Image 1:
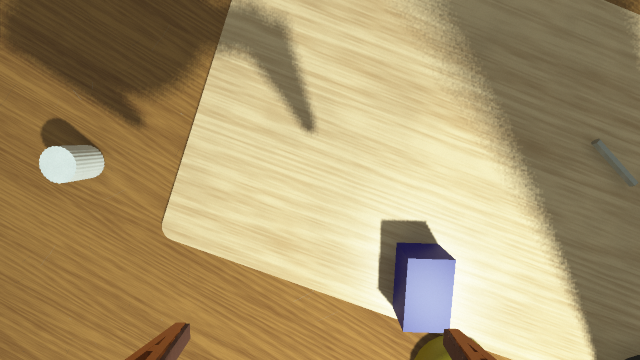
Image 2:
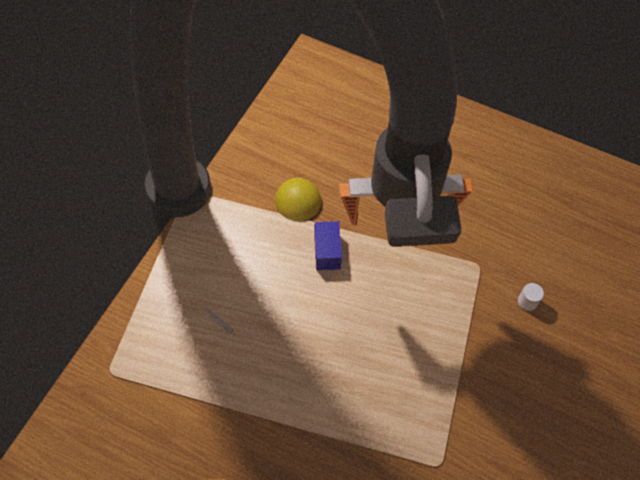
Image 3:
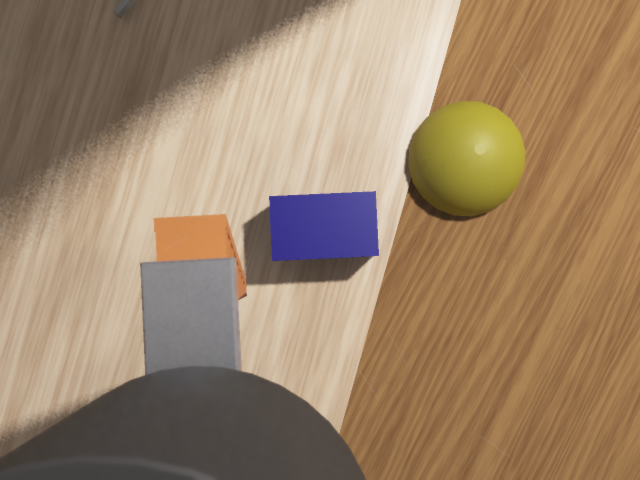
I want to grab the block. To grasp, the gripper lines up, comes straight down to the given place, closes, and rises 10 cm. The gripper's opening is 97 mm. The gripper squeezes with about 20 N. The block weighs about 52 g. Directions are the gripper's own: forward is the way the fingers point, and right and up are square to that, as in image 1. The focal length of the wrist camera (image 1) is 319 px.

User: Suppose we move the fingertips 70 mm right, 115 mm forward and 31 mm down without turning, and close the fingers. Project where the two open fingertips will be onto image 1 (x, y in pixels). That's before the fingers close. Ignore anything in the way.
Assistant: [347, 279] and [475, 281]

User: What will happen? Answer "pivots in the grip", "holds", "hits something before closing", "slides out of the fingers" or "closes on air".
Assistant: holds
